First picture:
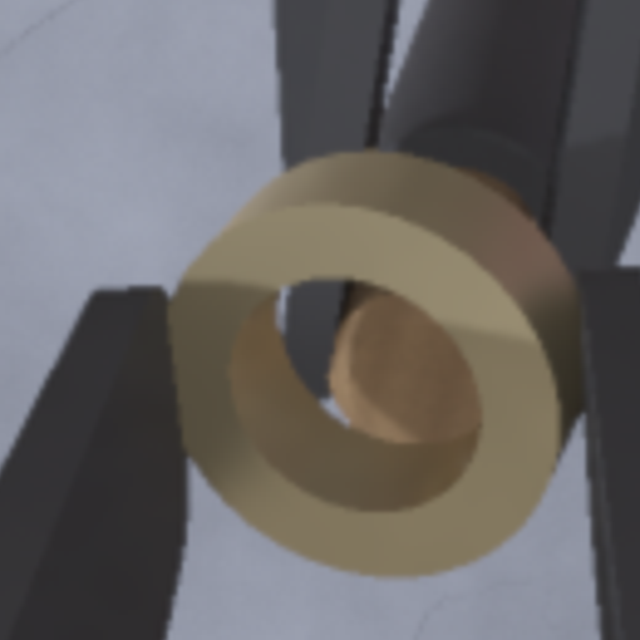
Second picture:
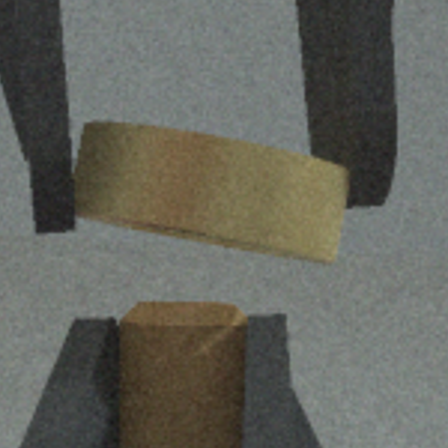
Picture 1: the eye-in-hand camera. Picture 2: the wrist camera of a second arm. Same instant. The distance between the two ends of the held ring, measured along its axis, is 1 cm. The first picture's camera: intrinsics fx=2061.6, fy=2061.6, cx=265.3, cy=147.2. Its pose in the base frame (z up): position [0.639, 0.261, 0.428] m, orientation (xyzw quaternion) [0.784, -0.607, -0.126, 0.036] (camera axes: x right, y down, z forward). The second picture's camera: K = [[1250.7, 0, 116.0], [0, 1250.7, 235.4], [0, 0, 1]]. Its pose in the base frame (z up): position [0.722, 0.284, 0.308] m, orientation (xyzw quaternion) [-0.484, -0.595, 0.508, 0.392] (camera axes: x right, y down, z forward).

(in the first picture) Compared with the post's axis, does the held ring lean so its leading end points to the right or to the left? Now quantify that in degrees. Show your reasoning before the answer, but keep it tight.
Leading end at [395, 333]
10 mm back along its center line: [351, 399]
If it were straight, that would be at [376, 400]
The difference has a component of 24.0 px to the left
At about 14.65 px/mm, that's 24.0 / 14.65 = 1.6 mm
Its back end leans asin(1.6 / 10) = 9° that way, so its leading end points to the right
=> Right, 9 deg
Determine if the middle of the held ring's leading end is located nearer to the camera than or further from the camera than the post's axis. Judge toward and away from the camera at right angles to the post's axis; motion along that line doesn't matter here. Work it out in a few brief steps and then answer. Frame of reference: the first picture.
The first picture: leading end at [395, 333], post at [419, 387]
The second picture: leading end at [199, 239], post at [186, 303]
Let g be the gap along the axis, d the offset away from the first picture's camera, and s the offset to the right in the first picture
s ≈ -2.7 mm
In the first picture it looks -3.3 mm out along the axis: 0.49 g + 0.87 d + 0.02 s = -3.3
In the second picture it looks 6.9 mm out along the axis: 1.0 g + 0.06 d + 0.01 s = 6.9
Solving: g = 7.4 mm, d = -7.9 mm
=> Nearer
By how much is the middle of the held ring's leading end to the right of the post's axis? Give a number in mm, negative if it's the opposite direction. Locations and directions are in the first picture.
-2.7
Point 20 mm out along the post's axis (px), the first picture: [382, 526]
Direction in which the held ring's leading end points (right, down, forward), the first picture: [0.36, -0.38, 0.85]
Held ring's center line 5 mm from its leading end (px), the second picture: [208, 193]
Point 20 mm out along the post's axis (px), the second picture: [188, 127]
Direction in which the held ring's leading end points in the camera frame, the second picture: [-0.19, 0.98, -0.02]
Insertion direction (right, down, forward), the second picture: [-0.01, 1.00, 0.01]
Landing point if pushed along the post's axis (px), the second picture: [198, 308]
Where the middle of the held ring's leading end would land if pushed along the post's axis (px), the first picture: [409, 289]
